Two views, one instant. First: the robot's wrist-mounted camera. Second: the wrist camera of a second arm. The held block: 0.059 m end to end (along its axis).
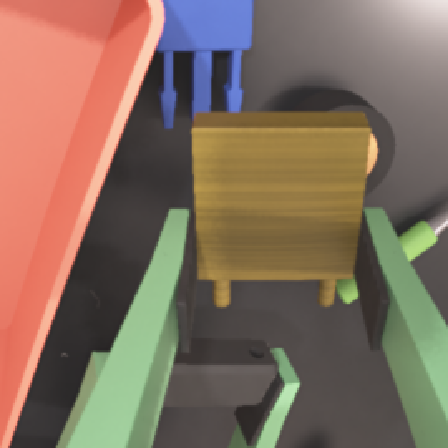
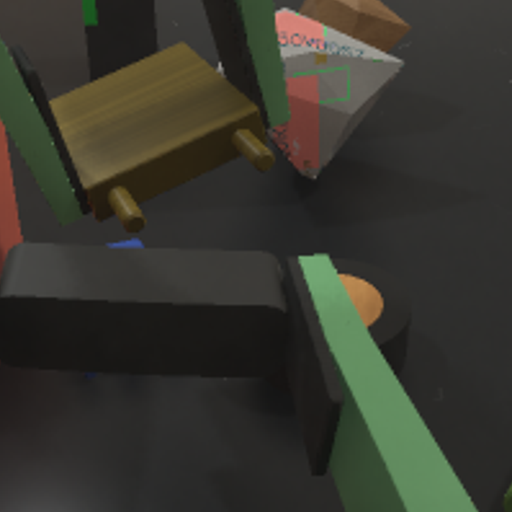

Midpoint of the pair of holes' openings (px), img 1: x=213, y=352
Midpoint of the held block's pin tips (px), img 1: x=273, y=303
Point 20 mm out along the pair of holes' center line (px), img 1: x=236, y=306
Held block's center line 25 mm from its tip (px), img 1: x=277, y=235
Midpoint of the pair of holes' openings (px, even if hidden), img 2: x=154, y=275
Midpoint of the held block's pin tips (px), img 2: x=202, y=193
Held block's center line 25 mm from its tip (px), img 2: x=160, y=142
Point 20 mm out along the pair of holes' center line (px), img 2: x=155, y=218
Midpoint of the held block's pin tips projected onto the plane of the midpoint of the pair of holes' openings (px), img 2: x=206, y=261
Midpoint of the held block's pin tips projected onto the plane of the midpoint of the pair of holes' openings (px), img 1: x=244, y=360

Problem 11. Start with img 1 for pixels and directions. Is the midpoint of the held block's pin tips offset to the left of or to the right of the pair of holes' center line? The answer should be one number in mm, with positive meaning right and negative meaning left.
9

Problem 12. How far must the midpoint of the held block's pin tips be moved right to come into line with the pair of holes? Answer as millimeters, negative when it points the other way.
-9

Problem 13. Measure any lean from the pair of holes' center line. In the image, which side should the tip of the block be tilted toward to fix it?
Left

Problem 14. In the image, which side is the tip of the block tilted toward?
Right

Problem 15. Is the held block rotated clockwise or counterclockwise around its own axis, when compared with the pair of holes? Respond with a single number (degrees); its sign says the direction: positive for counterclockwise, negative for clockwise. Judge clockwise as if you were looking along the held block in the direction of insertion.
-19

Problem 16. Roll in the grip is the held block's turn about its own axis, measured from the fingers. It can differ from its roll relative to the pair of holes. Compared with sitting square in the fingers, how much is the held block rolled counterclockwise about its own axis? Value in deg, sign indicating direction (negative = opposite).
0

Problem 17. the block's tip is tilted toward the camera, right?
no

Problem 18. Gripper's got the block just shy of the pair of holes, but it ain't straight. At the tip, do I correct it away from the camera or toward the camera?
Toward
